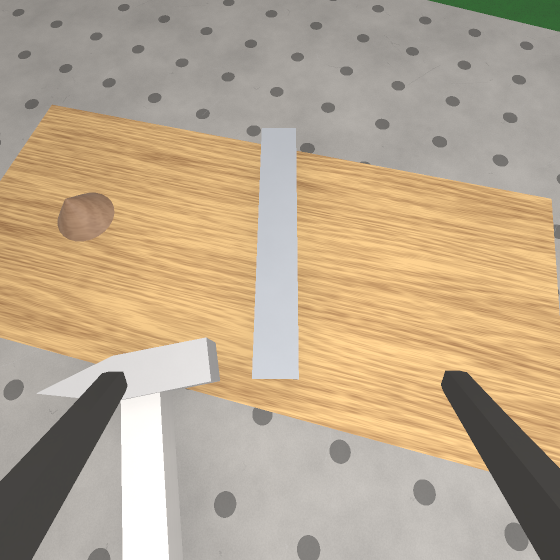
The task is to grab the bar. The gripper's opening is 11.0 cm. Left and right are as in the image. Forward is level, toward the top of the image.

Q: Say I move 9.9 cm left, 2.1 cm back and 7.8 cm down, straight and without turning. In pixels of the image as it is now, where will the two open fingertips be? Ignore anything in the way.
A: (19, 417) and (207, 417)

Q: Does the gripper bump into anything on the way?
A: No.
